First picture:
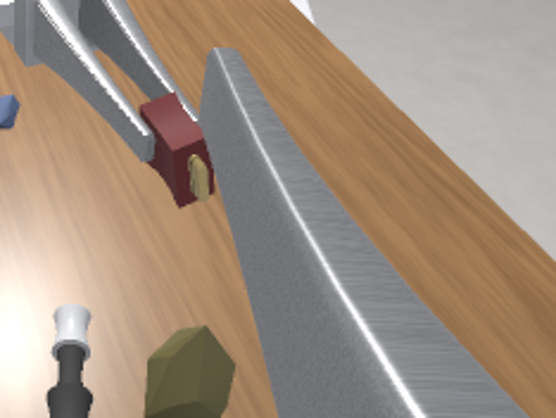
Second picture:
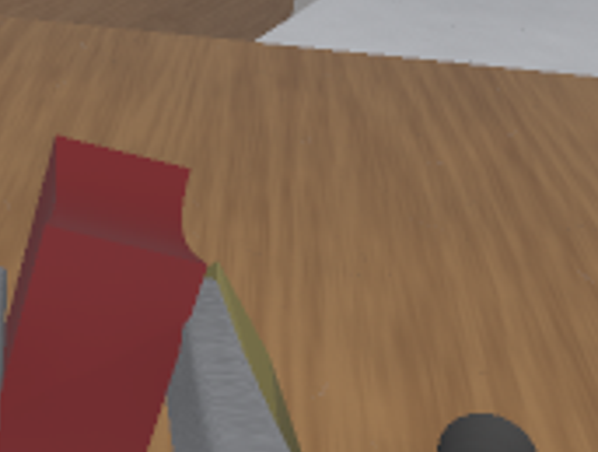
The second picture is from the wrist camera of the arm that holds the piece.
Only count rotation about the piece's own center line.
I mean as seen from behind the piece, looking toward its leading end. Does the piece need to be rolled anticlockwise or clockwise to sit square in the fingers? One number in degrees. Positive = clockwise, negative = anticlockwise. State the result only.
-11
